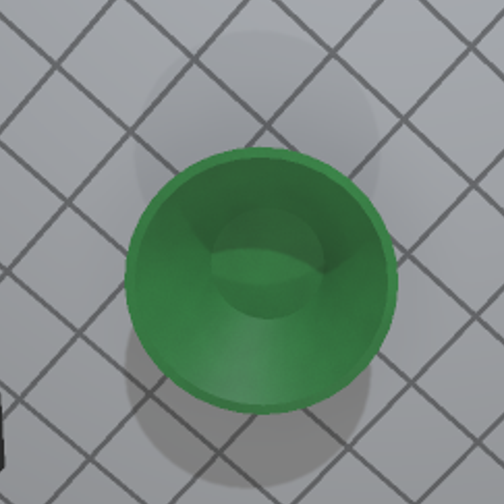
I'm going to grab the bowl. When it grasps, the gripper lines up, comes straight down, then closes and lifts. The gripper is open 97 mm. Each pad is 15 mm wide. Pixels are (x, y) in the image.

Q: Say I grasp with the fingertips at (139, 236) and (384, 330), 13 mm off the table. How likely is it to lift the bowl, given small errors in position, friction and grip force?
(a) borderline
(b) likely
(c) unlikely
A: b
